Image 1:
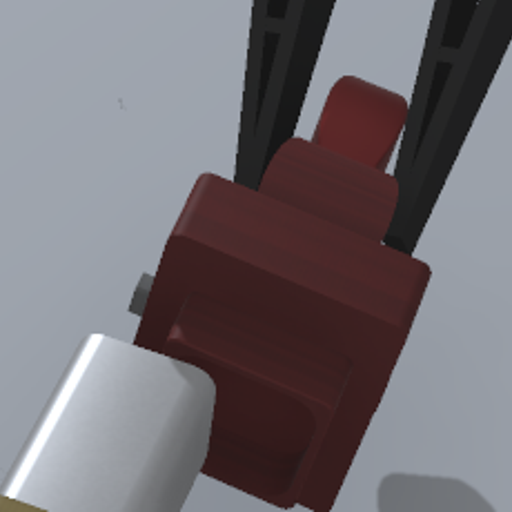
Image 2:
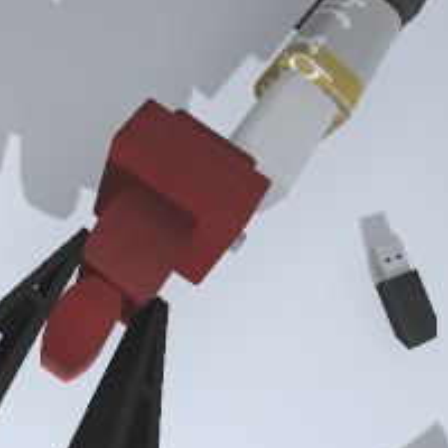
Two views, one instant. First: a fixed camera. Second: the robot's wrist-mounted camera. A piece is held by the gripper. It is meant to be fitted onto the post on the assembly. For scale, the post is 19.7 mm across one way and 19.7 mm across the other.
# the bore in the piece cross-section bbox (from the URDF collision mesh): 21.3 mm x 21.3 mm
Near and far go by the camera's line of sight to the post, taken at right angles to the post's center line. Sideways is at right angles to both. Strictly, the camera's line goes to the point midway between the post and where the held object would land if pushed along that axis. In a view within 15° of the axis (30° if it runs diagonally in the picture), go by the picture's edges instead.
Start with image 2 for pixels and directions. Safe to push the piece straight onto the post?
Not yet. Turn the piece 9° clockwise, as seen from its back end. Move the piece 12.2 mm right. Then guide it straight on.
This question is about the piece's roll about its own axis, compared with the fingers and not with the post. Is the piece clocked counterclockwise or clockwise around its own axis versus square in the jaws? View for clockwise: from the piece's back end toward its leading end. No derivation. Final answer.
Counterclockwise
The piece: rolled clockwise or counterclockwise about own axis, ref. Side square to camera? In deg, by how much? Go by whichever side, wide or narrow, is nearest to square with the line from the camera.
Counterclockwise, 4°
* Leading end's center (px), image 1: [230, 426]
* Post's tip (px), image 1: [143, 400]
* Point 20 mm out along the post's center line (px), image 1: [192, 305]
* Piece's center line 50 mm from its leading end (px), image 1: [333, 190]
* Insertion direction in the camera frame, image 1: [-0.42, 0.56, -0.72]
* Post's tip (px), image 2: [245, 181]
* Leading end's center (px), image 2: [205, 157]
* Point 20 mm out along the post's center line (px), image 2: [206, 237]
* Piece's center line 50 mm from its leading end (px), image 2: [95, 308]
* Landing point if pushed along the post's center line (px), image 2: [208, 153]
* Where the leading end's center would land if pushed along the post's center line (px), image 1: [226, 434]
